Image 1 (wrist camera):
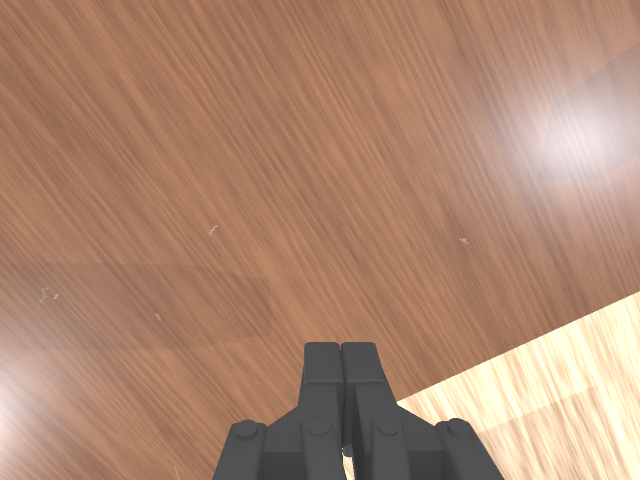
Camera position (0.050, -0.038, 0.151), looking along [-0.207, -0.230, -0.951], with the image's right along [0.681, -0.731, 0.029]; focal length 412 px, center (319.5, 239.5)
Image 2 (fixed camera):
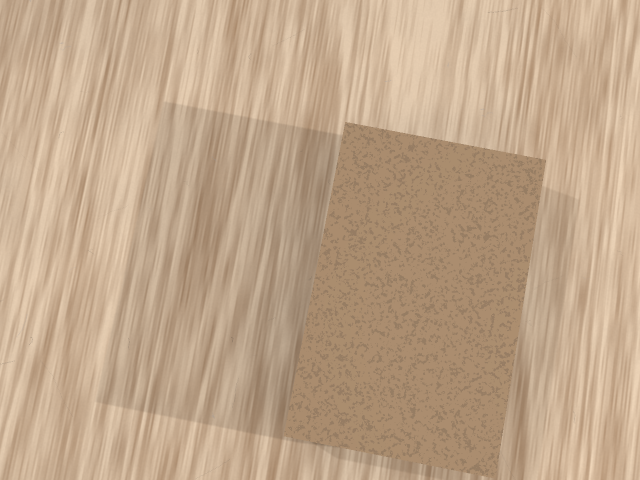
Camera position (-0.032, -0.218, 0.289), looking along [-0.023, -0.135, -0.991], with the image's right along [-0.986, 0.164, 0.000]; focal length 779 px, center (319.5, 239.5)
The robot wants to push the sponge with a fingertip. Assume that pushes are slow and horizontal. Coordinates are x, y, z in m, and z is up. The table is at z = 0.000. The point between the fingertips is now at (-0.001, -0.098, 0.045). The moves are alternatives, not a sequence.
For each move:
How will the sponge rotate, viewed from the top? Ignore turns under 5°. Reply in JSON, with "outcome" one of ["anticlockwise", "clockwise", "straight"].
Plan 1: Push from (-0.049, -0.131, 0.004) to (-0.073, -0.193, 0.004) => {"outcome": "anticlockwise"}
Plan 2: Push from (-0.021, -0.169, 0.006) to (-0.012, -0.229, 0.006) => {"outcome": "clockwise"}
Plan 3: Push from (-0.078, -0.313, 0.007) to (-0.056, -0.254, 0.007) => {"outcome": "anticlockwise"}
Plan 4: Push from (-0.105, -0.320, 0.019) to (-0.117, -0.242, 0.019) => {"outcome": "clockwise"}
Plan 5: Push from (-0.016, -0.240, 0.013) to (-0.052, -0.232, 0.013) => {"outcome": "straight"}
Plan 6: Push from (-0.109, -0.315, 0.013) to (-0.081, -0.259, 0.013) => {"outcome": "straight"}
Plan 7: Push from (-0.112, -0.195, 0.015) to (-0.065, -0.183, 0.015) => {"outcome": "clockwise"}
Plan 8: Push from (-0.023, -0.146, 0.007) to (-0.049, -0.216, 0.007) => {"outcome": "clockwise"}
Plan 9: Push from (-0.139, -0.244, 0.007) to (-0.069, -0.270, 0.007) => {"outcome": "anticlockwise"}
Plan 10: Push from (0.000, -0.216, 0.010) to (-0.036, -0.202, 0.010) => {"outcome": "anticlockwise"}
